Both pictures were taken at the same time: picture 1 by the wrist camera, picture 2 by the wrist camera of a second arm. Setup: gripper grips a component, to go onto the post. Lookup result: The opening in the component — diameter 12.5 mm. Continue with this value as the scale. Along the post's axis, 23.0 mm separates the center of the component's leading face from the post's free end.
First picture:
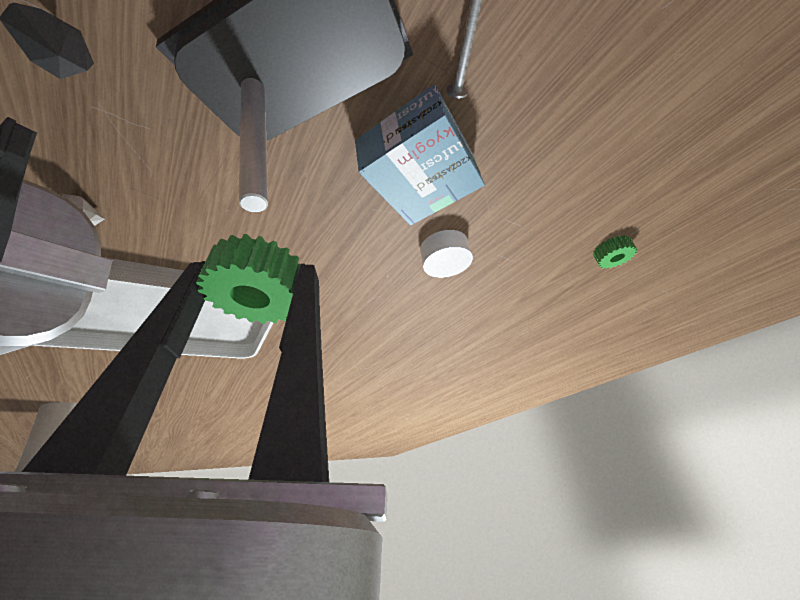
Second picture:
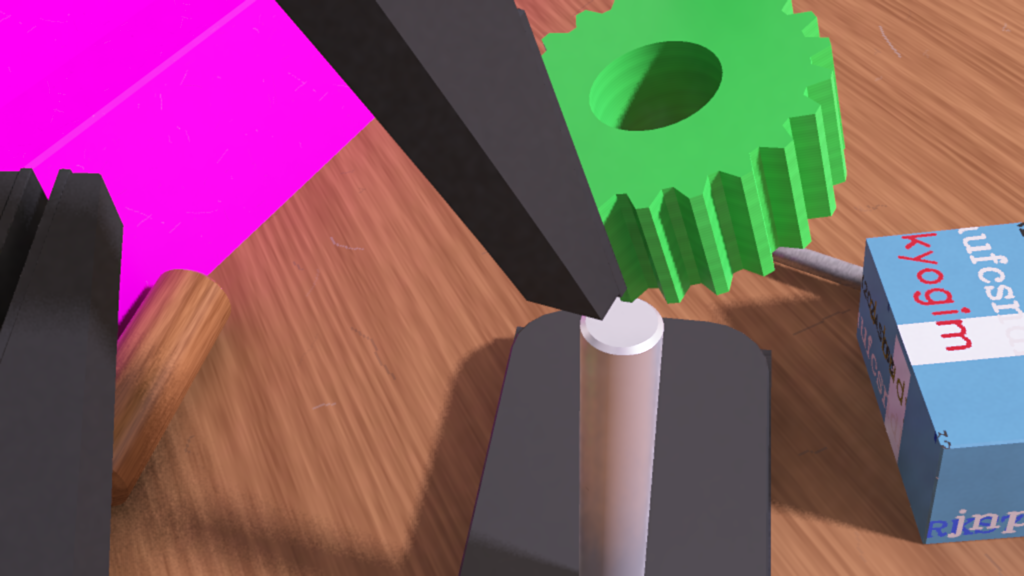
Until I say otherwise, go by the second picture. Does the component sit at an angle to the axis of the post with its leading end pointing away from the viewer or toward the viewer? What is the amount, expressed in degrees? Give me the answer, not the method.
Away, 6°
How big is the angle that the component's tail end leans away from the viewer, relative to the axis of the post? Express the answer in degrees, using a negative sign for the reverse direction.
-6
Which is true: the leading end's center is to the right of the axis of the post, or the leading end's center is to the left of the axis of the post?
Right
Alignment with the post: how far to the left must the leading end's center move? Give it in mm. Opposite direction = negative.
5.5
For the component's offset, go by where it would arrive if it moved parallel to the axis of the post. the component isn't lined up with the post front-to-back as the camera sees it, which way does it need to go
back, away from the camera
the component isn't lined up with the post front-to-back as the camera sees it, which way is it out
forward, toward the camera
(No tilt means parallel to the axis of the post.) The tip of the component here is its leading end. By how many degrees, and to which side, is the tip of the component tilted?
15° to the right
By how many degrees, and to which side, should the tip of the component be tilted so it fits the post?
15° to the left
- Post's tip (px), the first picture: (253, 204)
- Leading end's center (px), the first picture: (260, 268)
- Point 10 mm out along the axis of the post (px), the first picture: (253, 227)
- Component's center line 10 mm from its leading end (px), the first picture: (252, 291)
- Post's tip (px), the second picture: (621, 321)
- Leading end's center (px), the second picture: (682, 181)
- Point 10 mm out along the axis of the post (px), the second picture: (624, 257)
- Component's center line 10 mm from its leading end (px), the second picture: (660, 105)
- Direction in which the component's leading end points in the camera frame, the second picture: [0.31, 0.64, 0.70]
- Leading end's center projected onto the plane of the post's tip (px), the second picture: (668, 339)
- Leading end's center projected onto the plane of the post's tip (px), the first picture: (259, 215)
